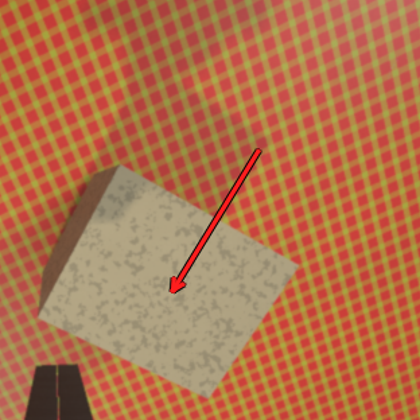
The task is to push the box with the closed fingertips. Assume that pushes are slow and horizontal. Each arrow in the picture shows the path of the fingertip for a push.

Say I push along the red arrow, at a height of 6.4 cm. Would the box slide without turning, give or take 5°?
No
